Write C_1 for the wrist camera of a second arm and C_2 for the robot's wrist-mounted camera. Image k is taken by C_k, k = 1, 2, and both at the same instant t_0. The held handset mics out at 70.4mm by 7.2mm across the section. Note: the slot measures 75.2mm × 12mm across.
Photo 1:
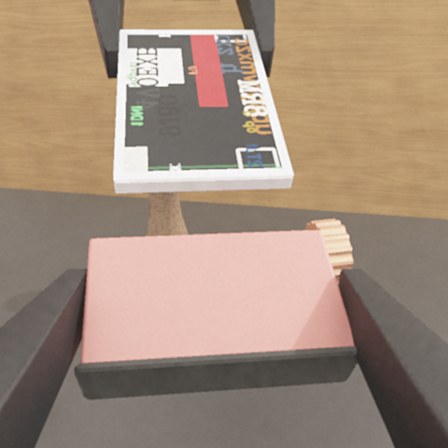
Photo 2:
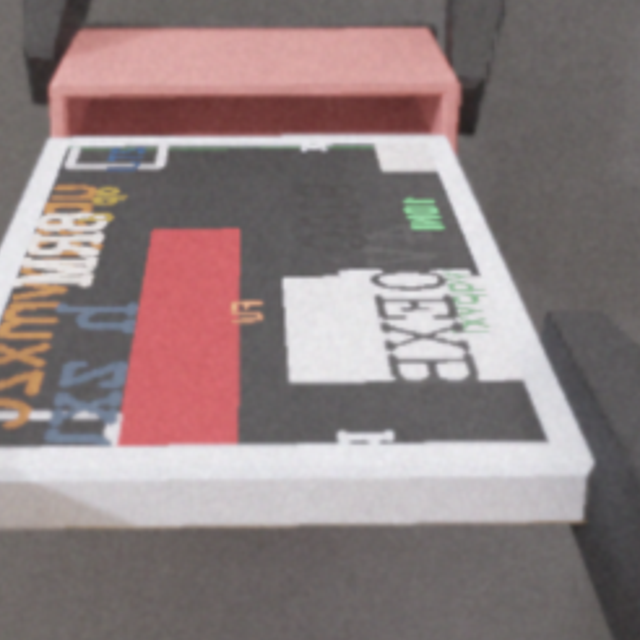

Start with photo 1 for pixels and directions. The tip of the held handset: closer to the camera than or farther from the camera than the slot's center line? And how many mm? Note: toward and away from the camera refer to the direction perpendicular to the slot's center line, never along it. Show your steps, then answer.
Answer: Photo 1: leading end at (205, 185), slot at (207, 250)
Photo 2: leading end at (247, 155), slot at (255, 126)
Let g be the gap along the axis, d the offset away from photo 1's camera, and s the offset to the right in photo 1
s ≈ 1.9 mm
In photo 1 it looks 25.4 mm out along the axis: 0.78 g - 0.62 d = 25.4
In photo 2 it looks 5.1 mm out along the axis: 0.29 g + 0.95 d - 0.13 s = 5.1
Solving: g = 29.8 mm, d = -3.5 mm
Answer: closer, 3.5 mm

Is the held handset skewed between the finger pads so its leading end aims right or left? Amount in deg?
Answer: 0°
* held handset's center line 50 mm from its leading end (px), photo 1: (195, 109)
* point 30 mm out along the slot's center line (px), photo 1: (200, 191)
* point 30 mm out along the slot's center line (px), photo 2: (256, 174)
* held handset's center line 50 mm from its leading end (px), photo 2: (248, 260)
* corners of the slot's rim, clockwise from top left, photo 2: (65, 98), (443, 96), (440, 153), (69, 156)
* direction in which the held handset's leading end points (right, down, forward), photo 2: [-0.02, -0.37, 0.93]
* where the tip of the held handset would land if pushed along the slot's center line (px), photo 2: (247, 109)
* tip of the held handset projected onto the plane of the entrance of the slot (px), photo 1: (212, 243)
